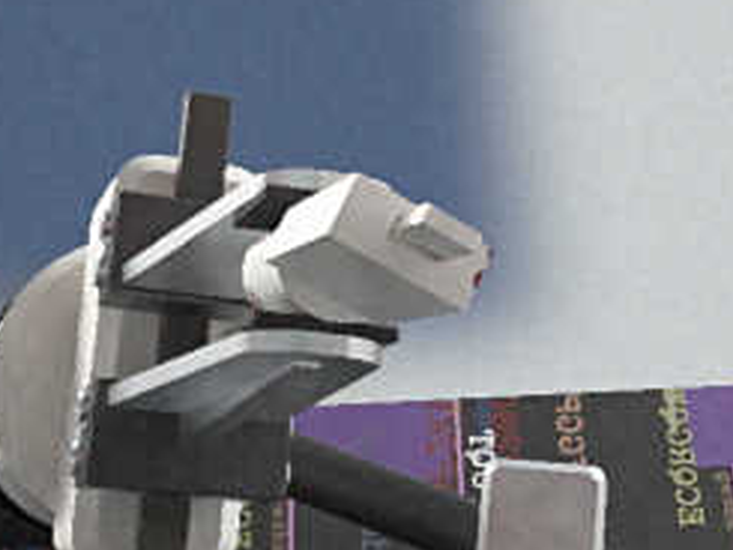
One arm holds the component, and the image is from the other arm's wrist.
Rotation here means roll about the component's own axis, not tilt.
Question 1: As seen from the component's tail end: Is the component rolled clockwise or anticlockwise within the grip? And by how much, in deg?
Anticlockwise, 21°
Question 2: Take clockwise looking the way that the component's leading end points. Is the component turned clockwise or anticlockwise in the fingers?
Anticlockwise
